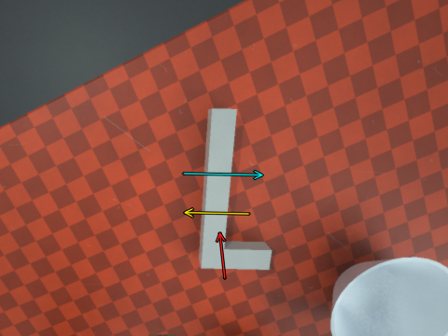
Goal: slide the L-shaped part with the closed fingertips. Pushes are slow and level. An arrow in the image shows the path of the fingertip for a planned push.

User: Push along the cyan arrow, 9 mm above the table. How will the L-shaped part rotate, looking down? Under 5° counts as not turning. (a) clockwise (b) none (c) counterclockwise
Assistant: a
